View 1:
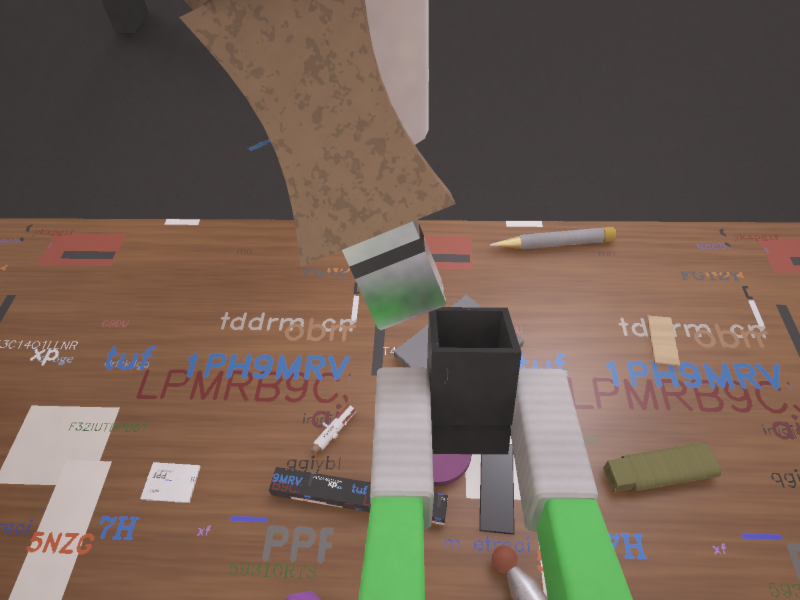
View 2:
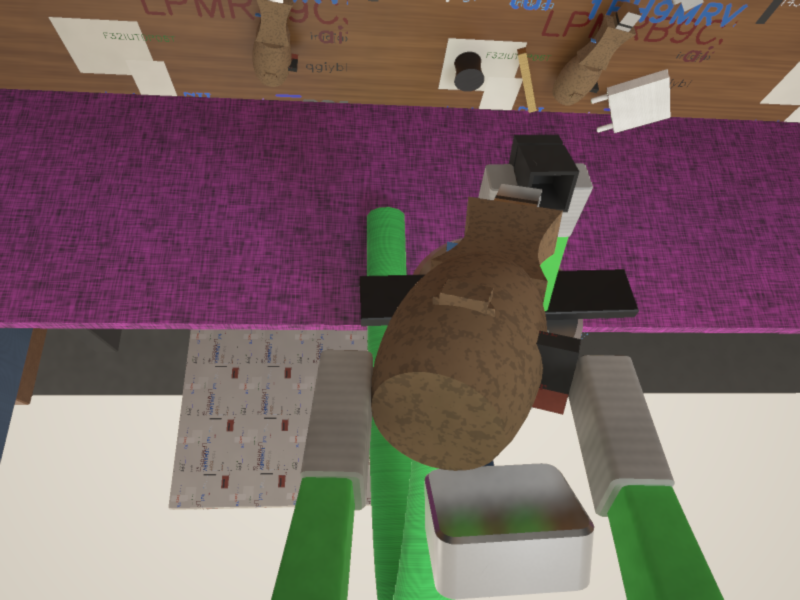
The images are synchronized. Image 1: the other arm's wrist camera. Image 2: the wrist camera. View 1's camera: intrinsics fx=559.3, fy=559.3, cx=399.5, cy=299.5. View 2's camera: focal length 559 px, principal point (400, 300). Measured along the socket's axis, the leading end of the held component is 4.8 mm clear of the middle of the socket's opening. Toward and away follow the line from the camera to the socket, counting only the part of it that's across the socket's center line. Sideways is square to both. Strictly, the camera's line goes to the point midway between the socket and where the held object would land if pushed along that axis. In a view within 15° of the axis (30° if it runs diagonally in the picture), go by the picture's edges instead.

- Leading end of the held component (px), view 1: (412, 306)
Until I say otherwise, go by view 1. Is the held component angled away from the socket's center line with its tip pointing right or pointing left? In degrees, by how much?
Right, 24°
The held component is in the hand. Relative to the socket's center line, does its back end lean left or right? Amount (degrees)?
Left, 24°
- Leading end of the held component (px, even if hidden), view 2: (519, 204)
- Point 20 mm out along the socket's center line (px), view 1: (480, 220)
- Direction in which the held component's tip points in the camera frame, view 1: [0.38, 0.88, 0.29]
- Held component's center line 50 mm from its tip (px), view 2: (486, 289)
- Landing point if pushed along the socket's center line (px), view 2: (515, 195)
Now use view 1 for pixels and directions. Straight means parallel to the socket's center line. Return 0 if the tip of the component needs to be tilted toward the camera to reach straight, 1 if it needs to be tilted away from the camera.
1
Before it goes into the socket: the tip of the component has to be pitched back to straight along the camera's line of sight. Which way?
Away from the lens
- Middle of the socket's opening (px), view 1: (472, 328)
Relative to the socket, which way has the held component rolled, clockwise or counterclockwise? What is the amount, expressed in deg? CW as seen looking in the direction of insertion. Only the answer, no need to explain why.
Counterclockwise, 2°
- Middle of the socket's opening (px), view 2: (549, 192)
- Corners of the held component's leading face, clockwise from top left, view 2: (502, 184), (541, 189), (535, 224), (498, 218)
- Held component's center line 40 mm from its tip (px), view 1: (311, 71)
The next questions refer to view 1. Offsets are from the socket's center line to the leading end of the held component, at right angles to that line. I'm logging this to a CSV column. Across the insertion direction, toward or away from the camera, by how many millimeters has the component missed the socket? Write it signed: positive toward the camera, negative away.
2
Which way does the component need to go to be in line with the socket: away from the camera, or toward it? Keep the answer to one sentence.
It needs to go away from the camera.
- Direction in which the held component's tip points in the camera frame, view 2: [0.32, -0.52, 0.79]
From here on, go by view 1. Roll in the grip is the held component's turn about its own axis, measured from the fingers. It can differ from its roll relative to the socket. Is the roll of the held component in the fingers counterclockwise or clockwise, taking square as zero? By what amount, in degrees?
Clockwise, 1°
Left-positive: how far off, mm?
10 mm
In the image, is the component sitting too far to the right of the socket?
No
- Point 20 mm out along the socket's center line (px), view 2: (568, 233)
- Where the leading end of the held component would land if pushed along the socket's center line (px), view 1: (412, 330)
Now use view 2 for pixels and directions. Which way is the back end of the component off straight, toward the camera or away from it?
Toward the camera, by 20°.
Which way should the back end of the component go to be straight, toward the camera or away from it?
Away from the camera, by 20°.
